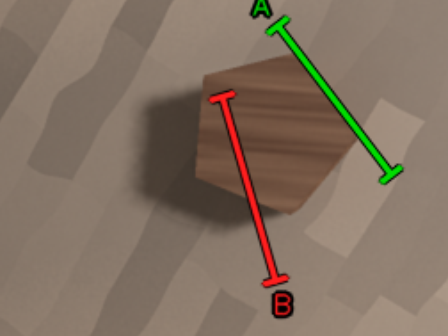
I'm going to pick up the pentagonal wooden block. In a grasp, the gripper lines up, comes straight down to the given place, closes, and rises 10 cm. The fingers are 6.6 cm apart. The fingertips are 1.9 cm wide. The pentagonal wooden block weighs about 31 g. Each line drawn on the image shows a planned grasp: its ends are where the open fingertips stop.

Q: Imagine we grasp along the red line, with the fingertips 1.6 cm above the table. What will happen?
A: A finger hits the pentagonal wooden block on the way in.
